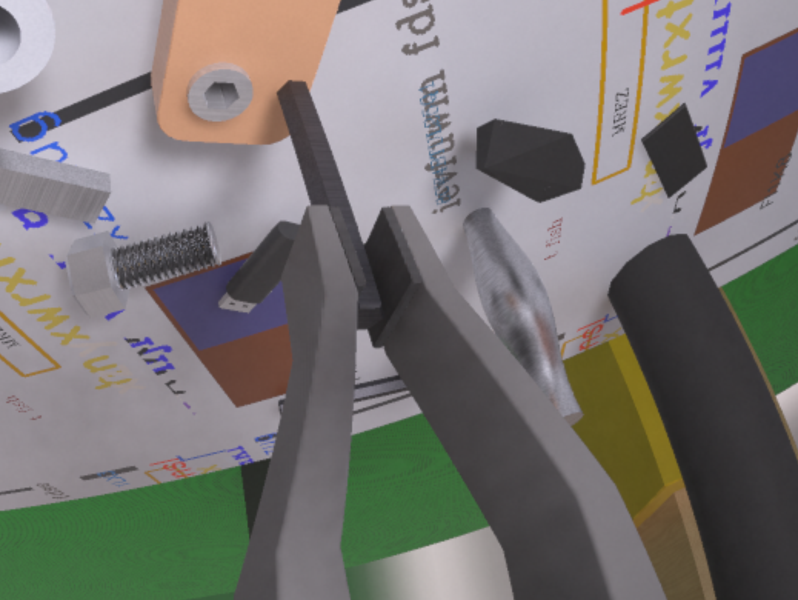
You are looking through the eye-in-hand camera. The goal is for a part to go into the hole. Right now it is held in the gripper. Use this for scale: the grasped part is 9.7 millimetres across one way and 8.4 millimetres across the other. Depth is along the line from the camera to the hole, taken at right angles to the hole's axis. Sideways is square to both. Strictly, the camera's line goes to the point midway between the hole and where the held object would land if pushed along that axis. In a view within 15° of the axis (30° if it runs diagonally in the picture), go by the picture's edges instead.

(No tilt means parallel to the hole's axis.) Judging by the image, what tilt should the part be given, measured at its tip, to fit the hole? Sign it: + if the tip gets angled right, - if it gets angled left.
-2°
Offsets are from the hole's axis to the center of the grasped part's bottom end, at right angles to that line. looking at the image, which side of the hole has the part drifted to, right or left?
right
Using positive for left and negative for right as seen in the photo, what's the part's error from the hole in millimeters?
-18.5 mm
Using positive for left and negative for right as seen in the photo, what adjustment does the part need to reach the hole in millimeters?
+18.5 mm
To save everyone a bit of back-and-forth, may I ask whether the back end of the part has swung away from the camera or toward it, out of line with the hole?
Toward
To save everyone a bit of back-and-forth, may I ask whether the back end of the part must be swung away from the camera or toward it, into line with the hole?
Away
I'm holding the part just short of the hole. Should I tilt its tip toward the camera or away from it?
Toward the camera.
